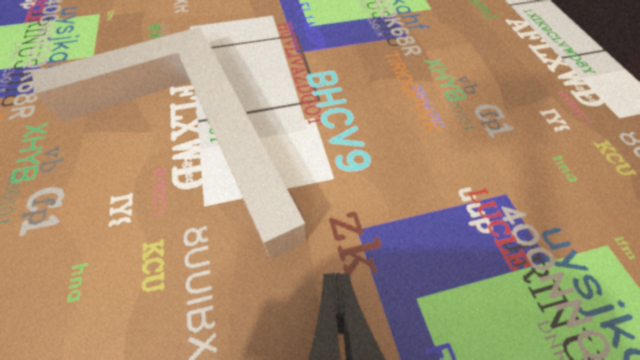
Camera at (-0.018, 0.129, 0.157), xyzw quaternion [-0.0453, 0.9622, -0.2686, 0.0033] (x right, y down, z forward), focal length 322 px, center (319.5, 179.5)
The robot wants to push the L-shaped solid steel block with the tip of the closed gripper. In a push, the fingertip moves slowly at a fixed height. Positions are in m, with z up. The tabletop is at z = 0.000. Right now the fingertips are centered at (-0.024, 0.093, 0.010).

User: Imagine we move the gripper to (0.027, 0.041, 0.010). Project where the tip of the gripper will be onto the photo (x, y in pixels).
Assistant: (245, 175)

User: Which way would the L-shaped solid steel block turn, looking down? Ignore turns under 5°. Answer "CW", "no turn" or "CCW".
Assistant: no turn

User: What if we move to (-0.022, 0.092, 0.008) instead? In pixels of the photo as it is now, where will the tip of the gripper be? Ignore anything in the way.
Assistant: (330, 280)
